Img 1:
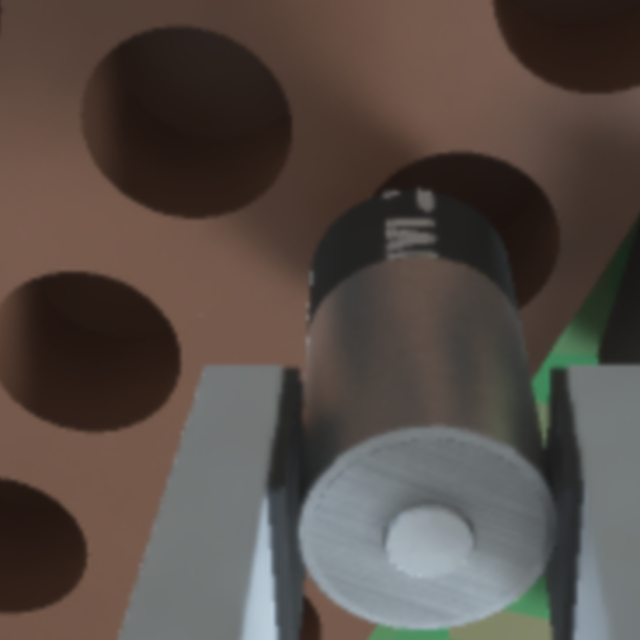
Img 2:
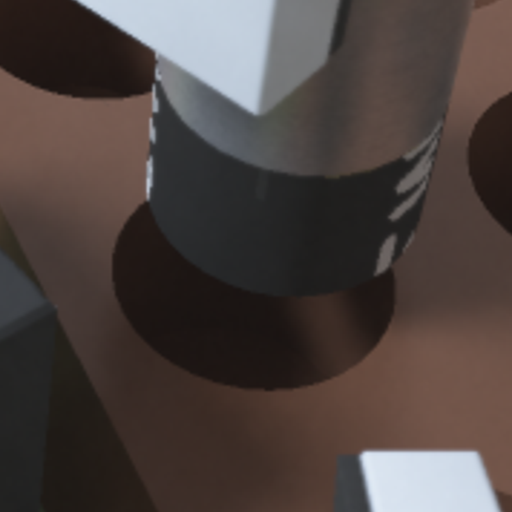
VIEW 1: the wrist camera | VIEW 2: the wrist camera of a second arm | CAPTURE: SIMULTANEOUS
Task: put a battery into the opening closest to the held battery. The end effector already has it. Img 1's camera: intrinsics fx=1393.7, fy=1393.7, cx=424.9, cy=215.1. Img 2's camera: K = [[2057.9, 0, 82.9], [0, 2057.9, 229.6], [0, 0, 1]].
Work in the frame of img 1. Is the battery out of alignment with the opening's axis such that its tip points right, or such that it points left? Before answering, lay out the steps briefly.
Tip at x=409, y=277
50 mm back along its center line: x=428, y=535
If it were straight, that would be at x=404, y=534
The difference has a component of 24.1 px right
At about 10.1 px/mm, that's 24.1 / 10.1 = 2.4 mm
Its tail end leans asin(2.4 / 50) = 3° that way, so its tip points left
Answer: Left
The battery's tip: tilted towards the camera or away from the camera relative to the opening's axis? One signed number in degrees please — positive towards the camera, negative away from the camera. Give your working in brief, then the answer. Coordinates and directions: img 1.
Tip at x=409, y=277
50 mm back along its center line: x=428, y=535
If it were straight, that would be at x=404, y=534
The difference has a component of 0.9 px away from the camera
At about 7.81 px/mm, that's 0.9 / 7.81 = 0.1 mm
Its tail end leans asin(0.1 / 50) = 0° that way
Answer: 0
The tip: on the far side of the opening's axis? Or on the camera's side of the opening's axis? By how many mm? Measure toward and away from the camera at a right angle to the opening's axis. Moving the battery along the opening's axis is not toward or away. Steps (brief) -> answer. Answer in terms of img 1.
Img 1: tip at x=409, y=277, opening at x=459, y=242
Img 2: tip at x=283, y=189, opening at x=253, y=275
Let g be the gap along the axis, d the offset away from img 1's camera, and s the offset to the right in img 1
s ≈ -6.6 mm
In img 1 it looks 4.2 mm out along the axis: 0.49 g + 0.87 d + 0.03 s = 4.2
In img 2 it looks 1.2 mm across the axis (right is positive): -0.88 d - 0.48 s = 1.2
Solving: g = 5.0 mm, d = 2.2 mm
Answer: Far side, 2.2 mm
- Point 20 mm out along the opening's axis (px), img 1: x=462, y=323
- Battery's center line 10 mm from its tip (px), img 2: x=295, y=118
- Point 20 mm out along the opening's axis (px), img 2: x=283, y=128
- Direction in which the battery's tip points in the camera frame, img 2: [-0.03, 0.63, 0.78]
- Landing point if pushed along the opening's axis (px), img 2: x=276, y=225
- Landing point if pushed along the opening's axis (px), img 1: x=410, y=257
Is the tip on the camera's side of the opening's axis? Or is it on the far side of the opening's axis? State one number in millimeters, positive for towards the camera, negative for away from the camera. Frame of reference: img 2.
-6.8
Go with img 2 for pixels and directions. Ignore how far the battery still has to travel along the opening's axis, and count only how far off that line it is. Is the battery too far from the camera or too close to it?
Too far from the camera, by 6.8 mm.
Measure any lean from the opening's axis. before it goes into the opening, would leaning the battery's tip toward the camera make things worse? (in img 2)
no
